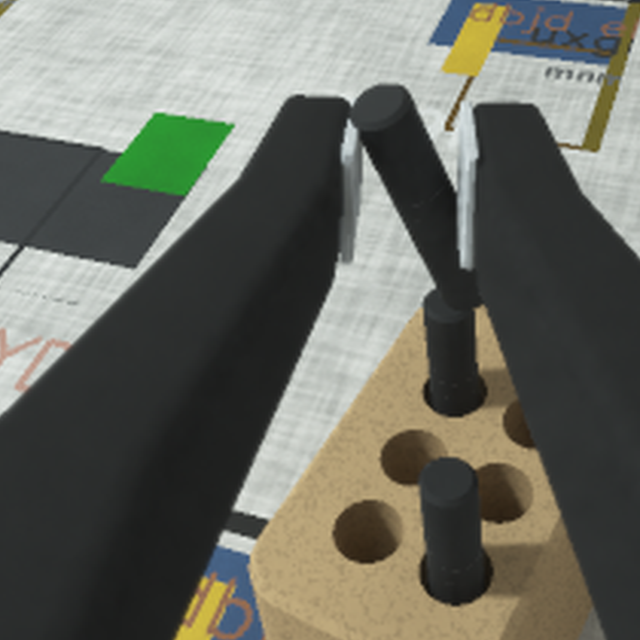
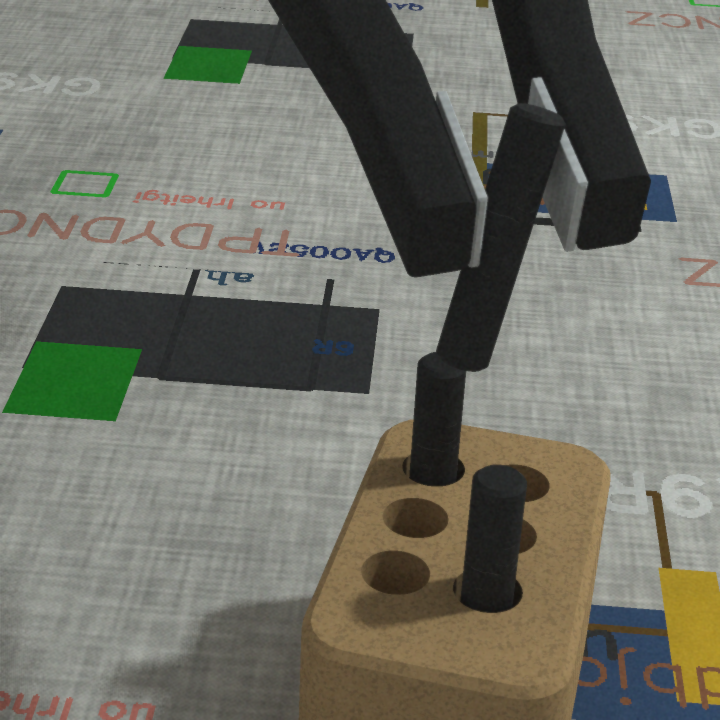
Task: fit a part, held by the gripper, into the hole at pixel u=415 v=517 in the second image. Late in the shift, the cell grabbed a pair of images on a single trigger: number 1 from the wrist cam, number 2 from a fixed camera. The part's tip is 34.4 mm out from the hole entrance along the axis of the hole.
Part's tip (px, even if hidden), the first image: (470, 290)
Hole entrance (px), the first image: (498, 492)
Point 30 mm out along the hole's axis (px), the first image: (491, 356)
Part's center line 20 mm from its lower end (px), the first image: (425, 200)
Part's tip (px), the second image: (460, 361)
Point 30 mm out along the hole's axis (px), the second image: (427, 359)
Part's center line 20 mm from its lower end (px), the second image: (500, 235)
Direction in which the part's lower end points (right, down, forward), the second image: [-0.26, 0.90, 0.35]
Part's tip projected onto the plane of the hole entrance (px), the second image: (444, 547)
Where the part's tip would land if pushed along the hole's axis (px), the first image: (479, 447)

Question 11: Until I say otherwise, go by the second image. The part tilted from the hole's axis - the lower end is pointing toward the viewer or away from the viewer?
Toward

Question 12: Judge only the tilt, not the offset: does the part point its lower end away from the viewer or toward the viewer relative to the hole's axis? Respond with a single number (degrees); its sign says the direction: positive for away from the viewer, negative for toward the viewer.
-11

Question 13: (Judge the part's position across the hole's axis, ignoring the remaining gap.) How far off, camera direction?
7 mm too close to the camera.

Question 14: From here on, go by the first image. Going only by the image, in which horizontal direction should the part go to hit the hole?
Rightward

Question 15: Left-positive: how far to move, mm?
-2 mm

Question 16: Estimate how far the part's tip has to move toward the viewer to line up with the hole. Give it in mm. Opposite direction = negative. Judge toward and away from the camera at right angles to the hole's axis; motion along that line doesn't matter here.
8

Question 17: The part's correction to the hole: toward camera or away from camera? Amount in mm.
Toward camera, 8 mm.
